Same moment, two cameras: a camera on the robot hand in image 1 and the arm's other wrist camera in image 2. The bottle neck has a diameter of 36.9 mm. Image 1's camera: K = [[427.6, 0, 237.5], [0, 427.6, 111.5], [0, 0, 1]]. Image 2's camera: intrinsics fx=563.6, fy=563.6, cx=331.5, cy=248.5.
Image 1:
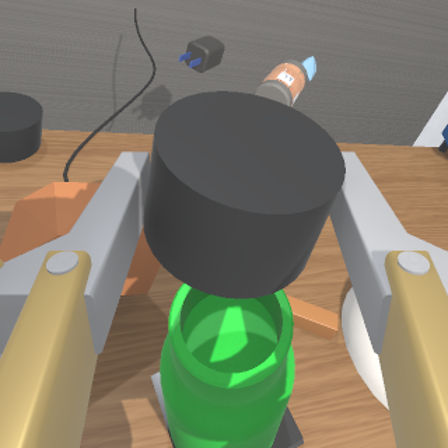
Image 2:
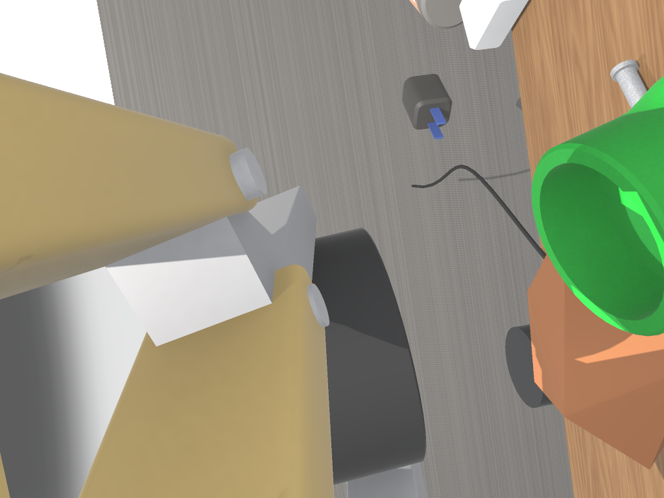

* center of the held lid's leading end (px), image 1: (228, 222)
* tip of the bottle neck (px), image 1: (231, 316)
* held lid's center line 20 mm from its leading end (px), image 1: (246, 159)
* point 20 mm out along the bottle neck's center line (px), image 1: (234, 281)
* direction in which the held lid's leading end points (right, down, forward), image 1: [-0.21, 0.83, 0.52]
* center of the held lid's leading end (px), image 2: (388, 340)
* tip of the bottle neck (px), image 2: (594, 242)
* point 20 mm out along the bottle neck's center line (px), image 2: (496, 290)
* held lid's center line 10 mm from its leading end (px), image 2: (333, 354)
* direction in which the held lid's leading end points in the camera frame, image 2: [0.97, -0.23, 0.07]
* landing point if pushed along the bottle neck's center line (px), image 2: (580, 247)
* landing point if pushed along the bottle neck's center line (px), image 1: (224, 302)

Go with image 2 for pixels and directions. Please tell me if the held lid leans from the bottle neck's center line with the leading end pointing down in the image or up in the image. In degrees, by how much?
down, 12°

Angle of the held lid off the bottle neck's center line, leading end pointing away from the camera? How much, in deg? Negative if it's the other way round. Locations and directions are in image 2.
-1

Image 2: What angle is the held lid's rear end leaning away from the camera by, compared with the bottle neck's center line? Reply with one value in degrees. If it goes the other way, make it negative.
1

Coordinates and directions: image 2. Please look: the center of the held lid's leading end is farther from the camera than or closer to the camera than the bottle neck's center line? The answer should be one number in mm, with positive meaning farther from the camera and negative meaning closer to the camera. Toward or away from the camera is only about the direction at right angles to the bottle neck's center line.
4.8

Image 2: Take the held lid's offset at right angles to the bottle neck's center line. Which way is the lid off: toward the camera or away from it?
Away from the camera, 4.8 mm.

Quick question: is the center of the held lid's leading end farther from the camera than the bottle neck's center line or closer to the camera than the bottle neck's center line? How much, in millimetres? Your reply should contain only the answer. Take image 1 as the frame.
farther, 4.1 mm

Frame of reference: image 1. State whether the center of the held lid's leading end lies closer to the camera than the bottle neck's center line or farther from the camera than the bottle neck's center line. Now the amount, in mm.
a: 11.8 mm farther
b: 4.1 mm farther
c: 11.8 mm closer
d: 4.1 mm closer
b
